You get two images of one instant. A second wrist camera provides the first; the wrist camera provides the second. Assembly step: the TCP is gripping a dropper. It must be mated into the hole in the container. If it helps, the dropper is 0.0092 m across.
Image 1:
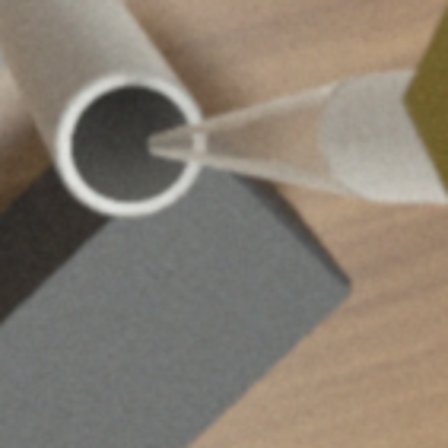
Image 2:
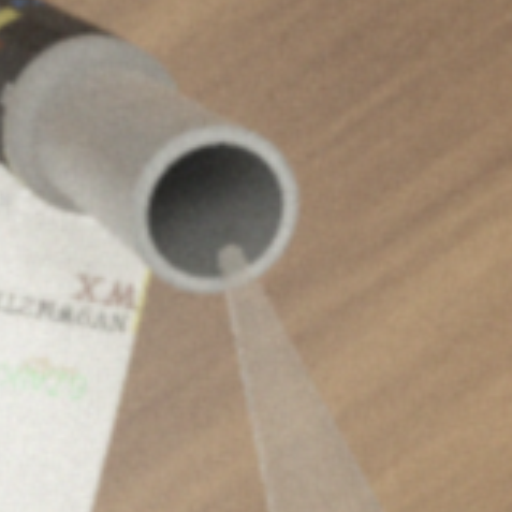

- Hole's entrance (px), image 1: (131, 144)
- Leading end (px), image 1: (157, 144)
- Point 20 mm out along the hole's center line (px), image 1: (175, 217)
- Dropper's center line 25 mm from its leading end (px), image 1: (258, 141)
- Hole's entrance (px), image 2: (215, 211)
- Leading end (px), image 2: (230, 254)
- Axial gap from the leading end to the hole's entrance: 7.0 mm
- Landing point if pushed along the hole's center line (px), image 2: (210, 239)
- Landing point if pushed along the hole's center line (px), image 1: (142, 121)
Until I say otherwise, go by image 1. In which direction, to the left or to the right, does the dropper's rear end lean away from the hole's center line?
Right
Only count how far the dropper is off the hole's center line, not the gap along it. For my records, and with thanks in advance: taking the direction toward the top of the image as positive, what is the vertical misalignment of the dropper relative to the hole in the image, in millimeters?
+2.3 mm
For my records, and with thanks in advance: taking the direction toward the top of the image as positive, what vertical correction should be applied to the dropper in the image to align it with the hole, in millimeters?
-2.3 mm
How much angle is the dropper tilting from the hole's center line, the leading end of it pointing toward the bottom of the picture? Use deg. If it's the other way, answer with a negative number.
19
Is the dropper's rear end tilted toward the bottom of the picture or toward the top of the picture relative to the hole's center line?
Up
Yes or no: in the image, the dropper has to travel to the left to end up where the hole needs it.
Yes
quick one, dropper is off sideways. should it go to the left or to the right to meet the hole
to the left
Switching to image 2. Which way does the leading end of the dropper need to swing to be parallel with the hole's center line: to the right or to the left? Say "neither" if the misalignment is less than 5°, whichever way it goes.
neither
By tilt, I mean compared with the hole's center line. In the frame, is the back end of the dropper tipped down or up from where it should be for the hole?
down
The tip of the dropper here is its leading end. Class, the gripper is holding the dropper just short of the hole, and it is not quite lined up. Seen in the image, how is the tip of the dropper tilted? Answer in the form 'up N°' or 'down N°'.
up 21°
